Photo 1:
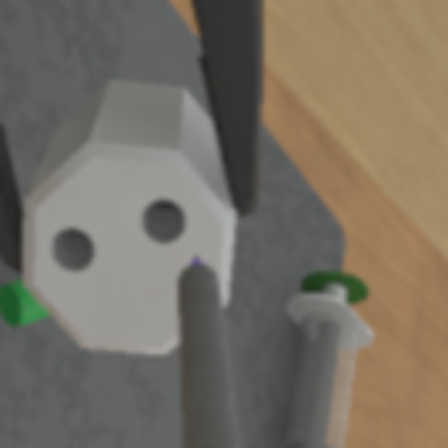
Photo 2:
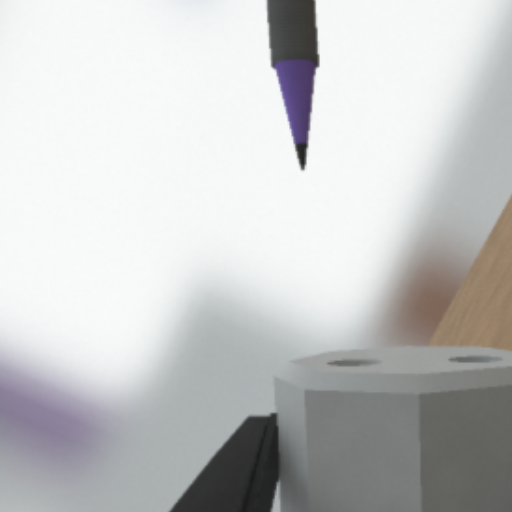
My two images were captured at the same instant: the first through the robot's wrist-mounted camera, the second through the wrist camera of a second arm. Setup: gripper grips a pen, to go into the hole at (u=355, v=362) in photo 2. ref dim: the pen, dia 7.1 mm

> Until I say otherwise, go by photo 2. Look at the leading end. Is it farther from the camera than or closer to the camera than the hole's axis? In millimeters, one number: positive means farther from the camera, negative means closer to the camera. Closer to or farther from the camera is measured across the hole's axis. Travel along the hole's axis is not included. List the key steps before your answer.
Photo 2: leading end at [303, 170], hole at [355, 362]
Photo 1: leading end at [196, 257], hole at [163, 221]
Let g be the gap along the axis, d the offset away from photo 2's camera, and s the offset to the right in photo 2
s ≈ -6.7 mm
In photo 2 it looks 28.8 mm out along the axis: 0.99 g + 0.12 d = 28.8
In photo 1 it looks 5.2 mm out along the axis: 0.26 g + 0.84 d + 0.47 s = 5.2
Solving: g = 29.0 mm, d = 1.0 mm
Answer: 1.0

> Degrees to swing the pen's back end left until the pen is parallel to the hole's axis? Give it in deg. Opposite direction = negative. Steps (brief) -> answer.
Leading end at [303, 170]
10 mm back along its center line: [297, 100]
If it were straight, that would be at [300, 100]
The difference has a component of 2.1 px left
At about 6.88 px/mm, that's 2.1 / 6.88 = 0.3 mm
Its back end leans asin(0.3 / 10) = 2° that way, so its leading end points right
Answer: -2

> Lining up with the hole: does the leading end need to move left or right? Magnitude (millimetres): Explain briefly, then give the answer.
Leading end at [303, 170], hole at [355, 362]
Gap along the axis ≈ 28.9 mm
Pushed straight in, it lands at [311, 363]
Its miss has a component of 43.8 px left
Scale that way ≈ 6.53 px/mm
Offset = 43.8 / 6.53 = 6.7 mm
Answer: 6.7 mm right
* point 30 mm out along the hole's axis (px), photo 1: [158, 268]
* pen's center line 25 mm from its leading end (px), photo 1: [200, 304]
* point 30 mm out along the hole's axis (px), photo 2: [348, 161]
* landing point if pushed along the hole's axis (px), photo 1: [197, 213]

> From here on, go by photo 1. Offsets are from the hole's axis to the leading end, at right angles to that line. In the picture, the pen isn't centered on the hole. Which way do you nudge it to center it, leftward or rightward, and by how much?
Leftward, 6.4 mm

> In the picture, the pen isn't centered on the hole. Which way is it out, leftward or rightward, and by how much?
Rightward, 6.4 mm
